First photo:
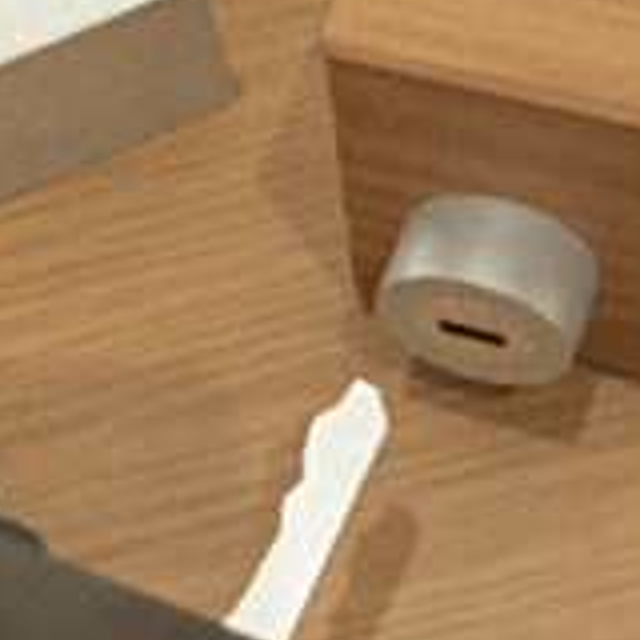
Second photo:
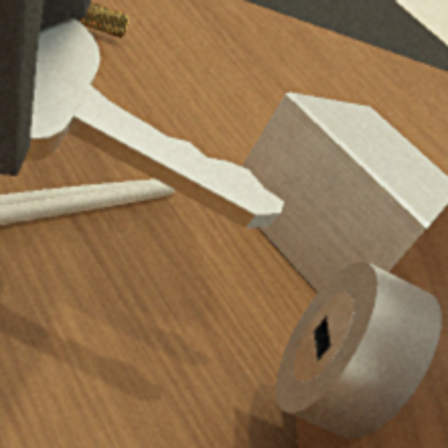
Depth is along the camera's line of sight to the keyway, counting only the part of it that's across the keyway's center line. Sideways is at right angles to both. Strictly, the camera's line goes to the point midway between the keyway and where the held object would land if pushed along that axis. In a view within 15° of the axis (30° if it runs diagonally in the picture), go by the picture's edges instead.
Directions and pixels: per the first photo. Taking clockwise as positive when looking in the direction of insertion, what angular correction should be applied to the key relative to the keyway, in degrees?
-17°
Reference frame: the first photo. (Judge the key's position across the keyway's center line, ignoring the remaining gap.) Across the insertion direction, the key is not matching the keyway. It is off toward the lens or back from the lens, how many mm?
Toward the lens, 8 mm.
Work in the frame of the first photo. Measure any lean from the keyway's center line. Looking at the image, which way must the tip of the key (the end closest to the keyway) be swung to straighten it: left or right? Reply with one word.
left
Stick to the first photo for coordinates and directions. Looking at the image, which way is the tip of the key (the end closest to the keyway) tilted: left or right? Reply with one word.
right
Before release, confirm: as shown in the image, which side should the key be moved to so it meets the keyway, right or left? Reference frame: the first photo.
Right
